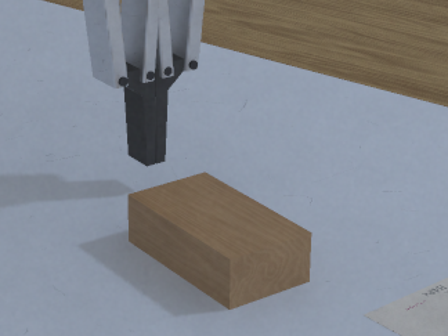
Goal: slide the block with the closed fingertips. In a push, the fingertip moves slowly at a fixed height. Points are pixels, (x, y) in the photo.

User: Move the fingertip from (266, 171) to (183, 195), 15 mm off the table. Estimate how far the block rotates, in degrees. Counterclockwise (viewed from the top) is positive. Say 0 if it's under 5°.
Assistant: 18
